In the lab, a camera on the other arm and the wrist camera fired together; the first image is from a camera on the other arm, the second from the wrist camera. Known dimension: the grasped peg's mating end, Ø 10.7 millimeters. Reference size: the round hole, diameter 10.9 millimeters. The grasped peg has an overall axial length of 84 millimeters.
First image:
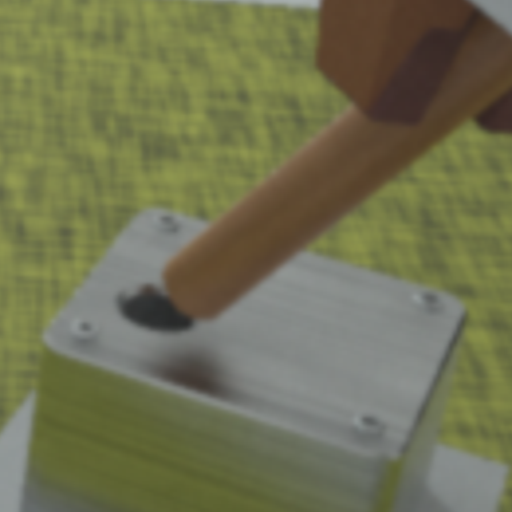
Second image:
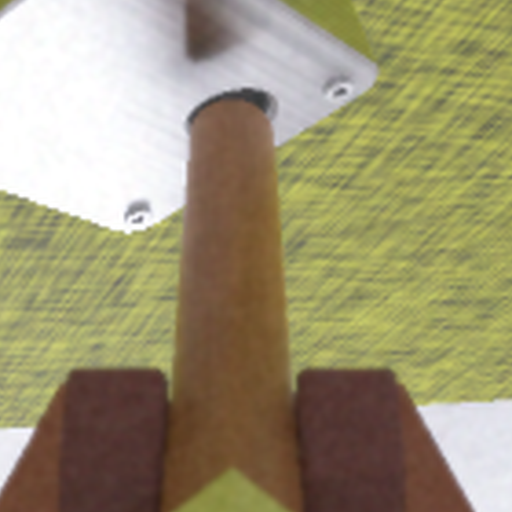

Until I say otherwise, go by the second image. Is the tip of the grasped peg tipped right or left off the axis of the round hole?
Right
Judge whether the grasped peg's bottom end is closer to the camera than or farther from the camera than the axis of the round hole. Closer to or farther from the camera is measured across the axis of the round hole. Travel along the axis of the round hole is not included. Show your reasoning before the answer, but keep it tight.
The second image: tip at (231, 135), round hole at (232, 117)
The first image: tip at (190, 291), round hole at (159, 308)
Let g be the gap along the axis, d the offset away from the second image's camera, and s the offset to the right in the second image
s ≈ -0.7 mm
In the second image it looks 2.1 mm out along the axis: 0.85 g + 0.53 d = 2.1
In the first image it looks 3.9 mm across the axis (right is positive): -0.73 d - 0.69 s = 3.9
Solving: g = 5.4 mm, d = -4.7 mm
Final answer: Closer
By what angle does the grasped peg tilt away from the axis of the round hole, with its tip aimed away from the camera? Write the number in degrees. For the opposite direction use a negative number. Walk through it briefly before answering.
If it were straight, the grasped peg would be seen about 59° from end-on
It's seen about 27° from end-on
Its tail end leans 59 - 27 = 32° closer to the camera, so its tip points farther from the camera
Final answer: 32
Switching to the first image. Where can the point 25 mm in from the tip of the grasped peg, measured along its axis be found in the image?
(297, 203)
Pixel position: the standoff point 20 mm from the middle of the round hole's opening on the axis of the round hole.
(178, 190)
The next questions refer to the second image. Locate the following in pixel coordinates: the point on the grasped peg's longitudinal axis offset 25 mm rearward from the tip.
(231, 242)
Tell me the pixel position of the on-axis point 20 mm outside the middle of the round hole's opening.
(270, 250)
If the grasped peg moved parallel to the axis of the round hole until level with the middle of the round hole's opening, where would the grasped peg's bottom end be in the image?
(221, 100)
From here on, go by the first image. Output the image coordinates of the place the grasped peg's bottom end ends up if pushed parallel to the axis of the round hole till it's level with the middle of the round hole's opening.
(184, 323)
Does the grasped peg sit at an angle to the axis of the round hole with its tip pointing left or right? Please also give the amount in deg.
28° left
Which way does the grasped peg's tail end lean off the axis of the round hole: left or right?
Right
